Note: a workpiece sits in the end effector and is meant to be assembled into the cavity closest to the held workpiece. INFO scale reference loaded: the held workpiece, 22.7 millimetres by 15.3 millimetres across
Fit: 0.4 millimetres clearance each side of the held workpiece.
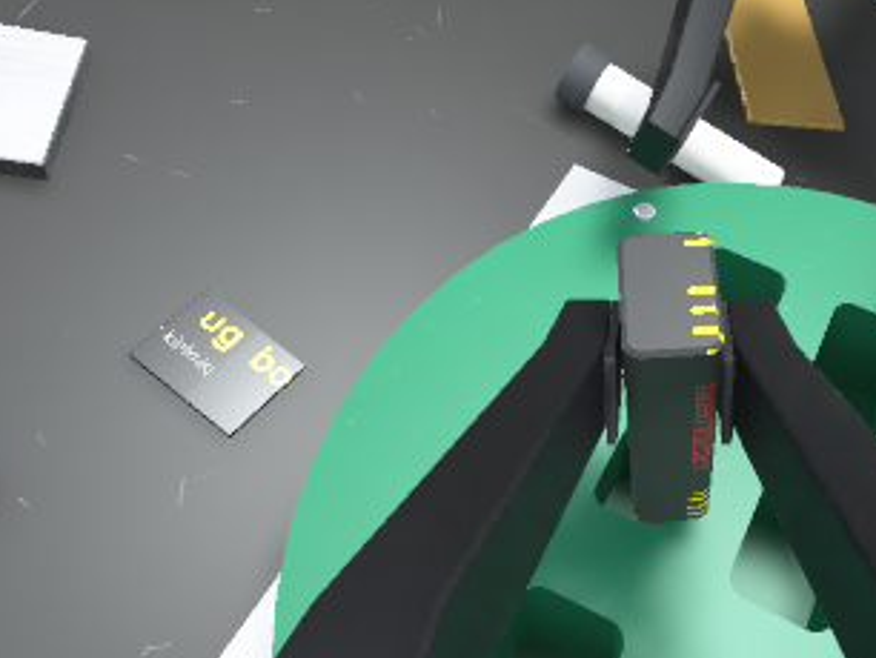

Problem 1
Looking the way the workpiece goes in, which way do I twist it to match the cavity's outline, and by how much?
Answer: Clockwise, 27.9°
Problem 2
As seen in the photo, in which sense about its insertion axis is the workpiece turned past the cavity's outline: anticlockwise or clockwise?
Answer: anticlockwise
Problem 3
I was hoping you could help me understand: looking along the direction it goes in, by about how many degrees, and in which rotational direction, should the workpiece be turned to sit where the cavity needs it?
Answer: 27.9° clockwise
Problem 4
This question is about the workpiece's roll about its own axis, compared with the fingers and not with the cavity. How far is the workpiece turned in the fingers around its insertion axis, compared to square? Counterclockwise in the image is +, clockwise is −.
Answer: 4.2°
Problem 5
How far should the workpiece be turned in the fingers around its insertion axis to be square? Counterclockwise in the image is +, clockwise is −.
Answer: -4.2°
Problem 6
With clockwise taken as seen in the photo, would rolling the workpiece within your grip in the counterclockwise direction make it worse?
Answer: Yes
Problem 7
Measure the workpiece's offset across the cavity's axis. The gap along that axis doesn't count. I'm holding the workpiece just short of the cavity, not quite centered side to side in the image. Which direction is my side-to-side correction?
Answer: Leftward.
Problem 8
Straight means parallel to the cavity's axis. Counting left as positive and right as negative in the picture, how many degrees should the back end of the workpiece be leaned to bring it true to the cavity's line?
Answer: -7.2°
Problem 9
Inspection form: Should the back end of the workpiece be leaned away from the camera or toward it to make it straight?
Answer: The back end should be leaned 3.9° away from the camera.
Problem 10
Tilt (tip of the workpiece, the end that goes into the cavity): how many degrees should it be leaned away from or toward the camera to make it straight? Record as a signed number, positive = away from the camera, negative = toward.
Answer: -3.9°
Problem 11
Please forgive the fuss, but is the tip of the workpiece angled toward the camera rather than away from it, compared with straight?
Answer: No
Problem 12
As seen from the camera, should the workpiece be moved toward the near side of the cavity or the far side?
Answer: far
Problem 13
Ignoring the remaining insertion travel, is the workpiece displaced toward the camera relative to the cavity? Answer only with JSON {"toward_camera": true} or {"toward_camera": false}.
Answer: {"toward_camera": true}
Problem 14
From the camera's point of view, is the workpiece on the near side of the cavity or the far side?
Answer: The near side.
